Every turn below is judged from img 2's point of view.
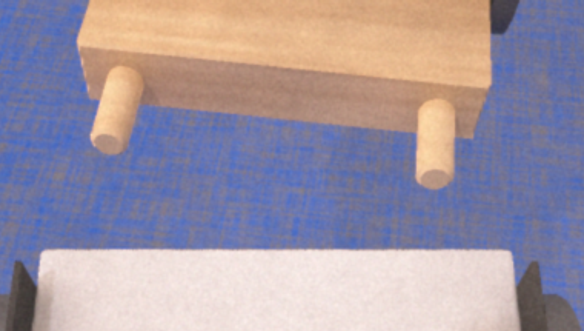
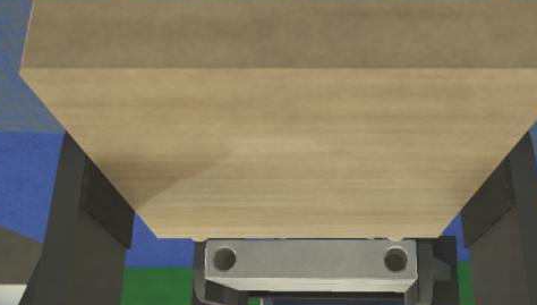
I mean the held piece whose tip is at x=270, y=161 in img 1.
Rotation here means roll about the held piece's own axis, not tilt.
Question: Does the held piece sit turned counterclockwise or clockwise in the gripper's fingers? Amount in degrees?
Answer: 0°
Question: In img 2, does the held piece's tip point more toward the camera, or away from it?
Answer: away
